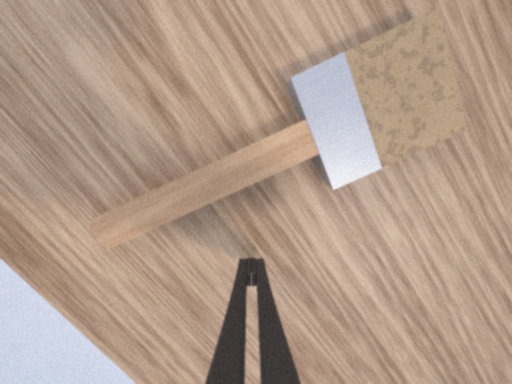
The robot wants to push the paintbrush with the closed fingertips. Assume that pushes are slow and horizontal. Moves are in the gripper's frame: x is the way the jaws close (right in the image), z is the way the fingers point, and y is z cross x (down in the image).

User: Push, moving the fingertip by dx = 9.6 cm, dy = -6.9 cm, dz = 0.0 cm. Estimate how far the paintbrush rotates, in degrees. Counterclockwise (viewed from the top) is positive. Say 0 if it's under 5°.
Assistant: 0
